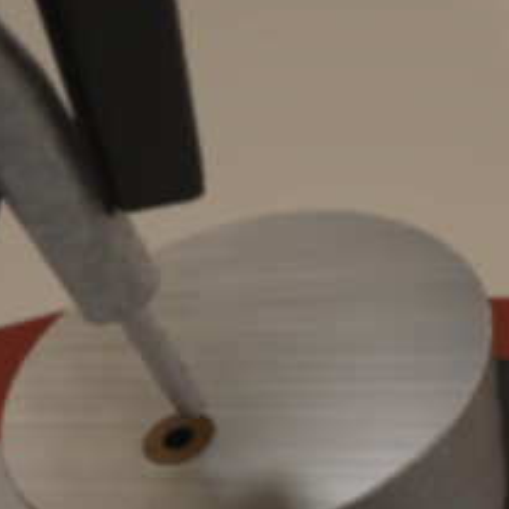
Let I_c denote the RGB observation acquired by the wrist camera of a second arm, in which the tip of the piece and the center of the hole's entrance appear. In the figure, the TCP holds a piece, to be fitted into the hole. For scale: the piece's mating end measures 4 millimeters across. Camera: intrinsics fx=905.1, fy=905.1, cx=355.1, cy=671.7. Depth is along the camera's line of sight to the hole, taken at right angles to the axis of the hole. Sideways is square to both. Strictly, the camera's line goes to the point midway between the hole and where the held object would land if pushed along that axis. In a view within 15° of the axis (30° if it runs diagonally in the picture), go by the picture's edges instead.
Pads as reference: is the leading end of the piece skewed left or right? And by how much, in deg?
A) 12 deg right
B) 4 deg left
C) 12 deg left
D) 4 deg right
A
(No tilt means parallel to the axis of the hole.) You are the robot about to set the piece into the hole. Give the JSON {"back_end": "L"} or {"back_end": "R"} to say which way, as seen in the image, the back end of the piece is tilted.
{"back_end": "L"}
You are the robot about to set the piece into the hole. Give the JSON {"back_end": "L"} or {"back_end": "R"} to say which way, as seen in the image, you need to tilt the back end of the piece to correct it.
{"back_end": "R"}
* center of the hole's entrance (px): (178, 438)
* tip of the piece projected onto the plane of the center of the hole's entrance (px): (198, 420)
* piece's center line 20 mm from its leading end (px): (111, 278)
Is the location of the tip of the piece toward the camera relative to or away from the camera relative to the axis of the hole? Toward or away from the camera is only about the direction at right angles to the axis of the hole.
away
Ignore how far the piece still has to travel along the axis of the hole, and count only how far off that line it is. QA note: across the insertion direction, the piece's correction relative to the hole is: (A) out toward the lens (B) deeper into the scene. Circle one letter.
A
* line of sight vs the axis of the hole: 53 deg
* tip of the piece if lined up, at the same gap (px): (174, 429)
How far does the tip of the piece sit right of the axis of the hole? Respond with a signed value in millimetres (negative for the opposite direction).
3.3
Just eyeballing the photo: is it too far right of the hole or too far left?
It's too far right.
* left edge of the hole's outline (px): (162, 445)
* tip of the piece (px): (194, 411)
